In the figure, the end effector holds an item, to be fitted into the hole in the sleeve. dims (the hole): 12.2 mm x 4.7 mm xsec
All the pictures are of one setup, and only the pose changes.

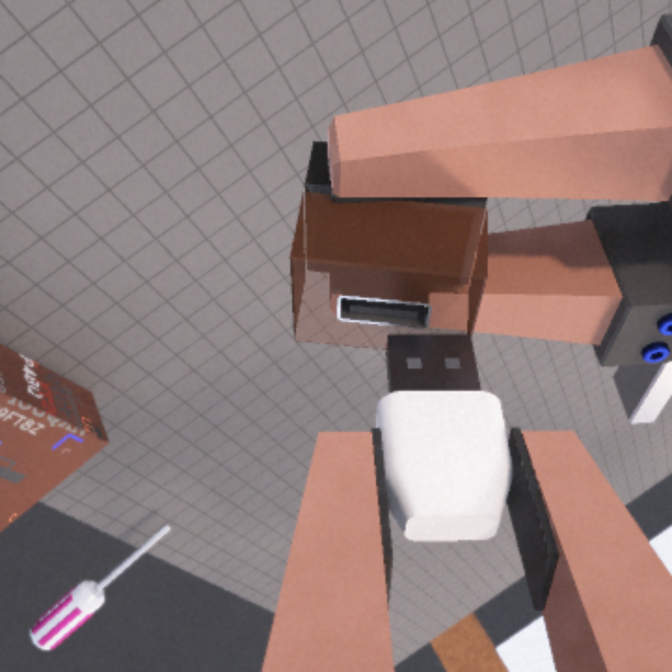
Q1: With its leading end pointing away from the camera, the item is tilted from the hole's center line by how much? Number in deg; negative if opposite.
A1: 6

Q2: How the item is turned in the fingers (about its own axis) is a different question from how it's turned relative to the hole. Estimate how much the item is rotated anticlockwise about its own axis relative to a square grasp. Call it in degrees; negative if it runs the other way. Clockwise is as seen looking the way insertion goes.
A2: 0
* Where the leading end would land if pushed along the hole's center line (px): (428, 337)

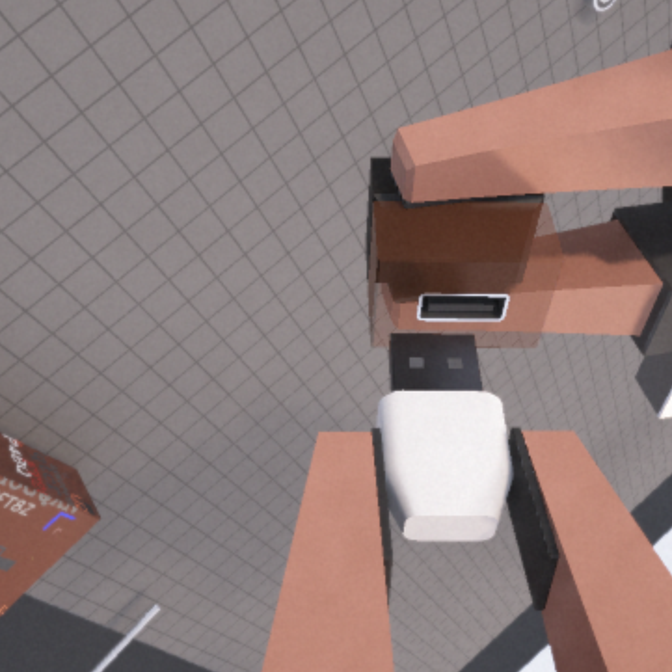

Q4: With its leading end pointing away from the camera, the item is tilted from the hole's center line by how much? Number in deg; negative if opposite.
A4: 0

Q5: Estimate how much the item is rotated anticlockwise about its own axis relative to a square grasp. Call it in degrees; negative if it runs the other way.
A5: 0
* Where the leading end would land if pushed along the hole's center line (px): (427, 316)

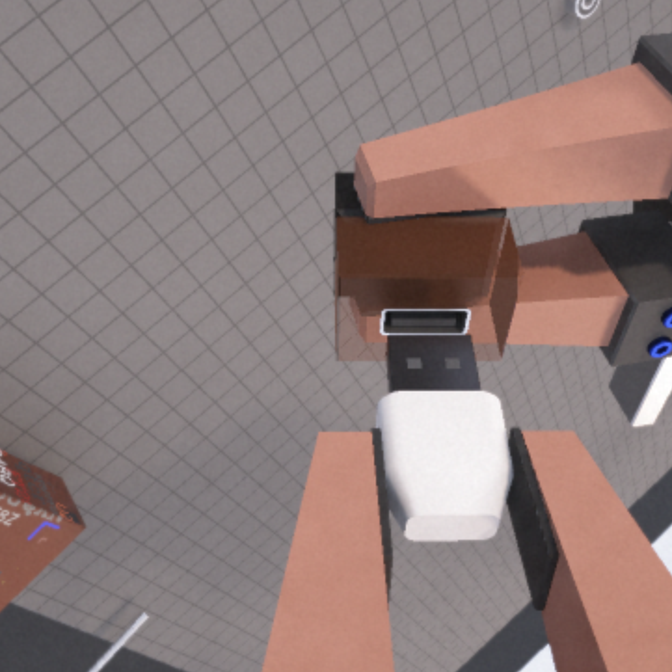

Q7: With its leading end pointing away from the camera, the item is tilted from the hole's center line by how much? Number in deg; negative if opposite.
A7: 0

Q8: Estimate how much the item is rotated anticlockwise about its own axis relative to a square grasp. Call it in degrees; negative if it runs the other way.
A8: 0
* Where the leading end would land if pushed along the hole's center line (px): (425, 321)

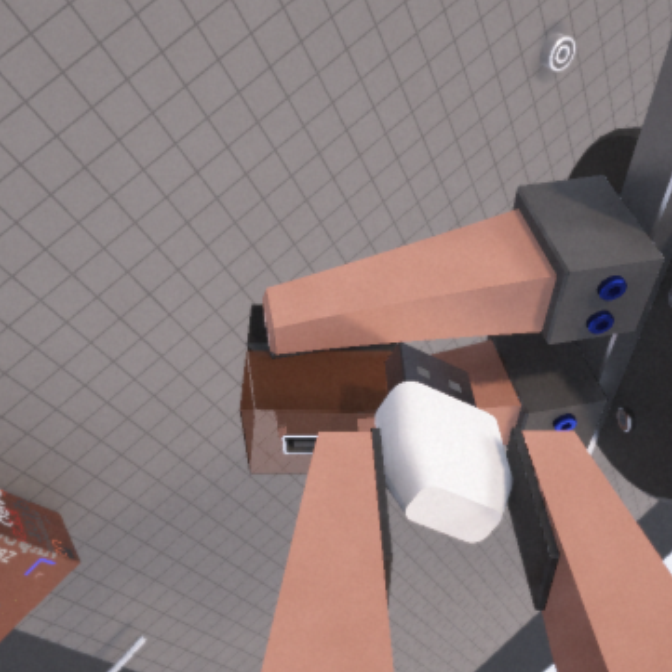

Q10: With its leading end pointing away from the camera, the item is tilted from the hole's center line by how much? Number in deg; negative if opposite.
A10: 14

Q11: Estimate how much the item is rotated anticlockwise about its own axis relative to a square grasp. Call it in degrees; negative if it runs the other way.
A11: -28
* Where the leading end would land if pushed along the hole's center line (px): (425, 361)

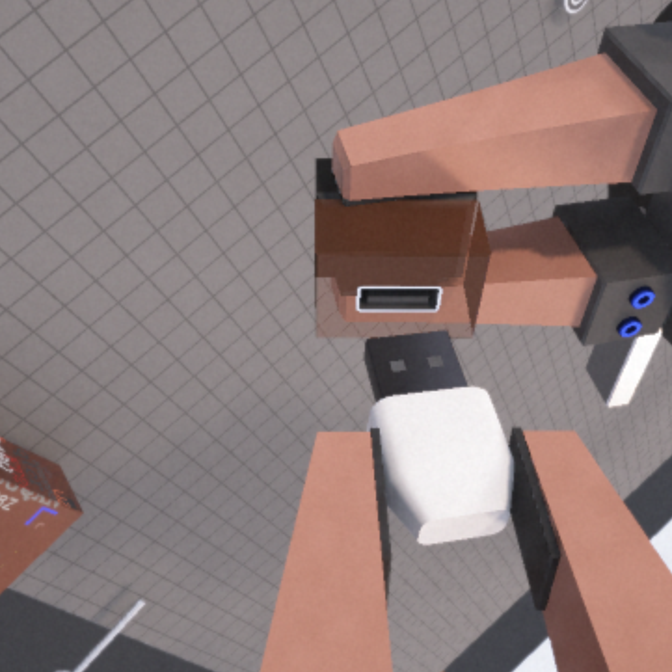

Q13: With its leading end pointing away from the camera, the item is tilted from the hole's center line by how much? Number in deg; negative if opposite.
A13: -2

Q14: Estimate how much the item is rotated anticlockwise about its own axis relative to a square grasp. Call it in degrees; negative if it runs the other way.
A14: -2
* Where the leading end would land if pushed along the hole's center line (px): (399, 287)

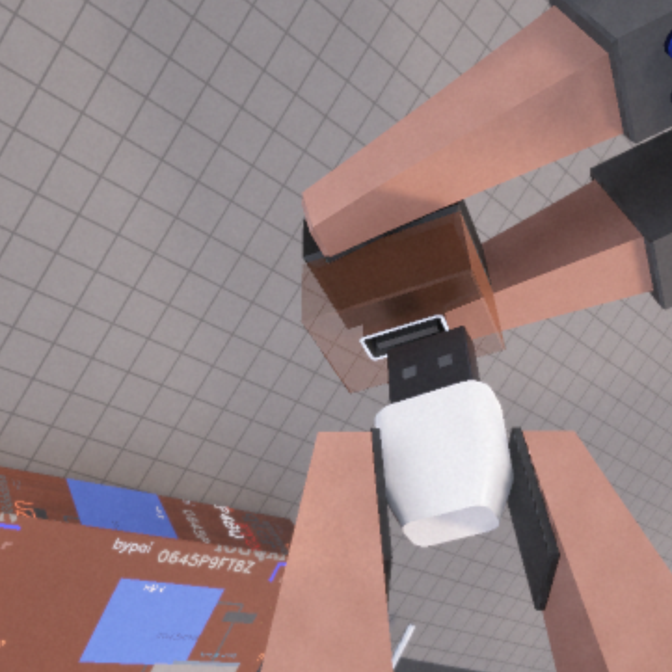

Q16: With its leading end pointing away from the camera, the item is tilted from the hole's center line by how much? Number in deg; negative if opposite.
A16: 2

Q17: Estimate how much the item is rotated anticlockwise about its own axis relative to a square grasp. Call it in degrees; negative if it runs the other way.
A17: 28
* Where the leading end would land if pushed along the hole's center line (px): (427, 326)
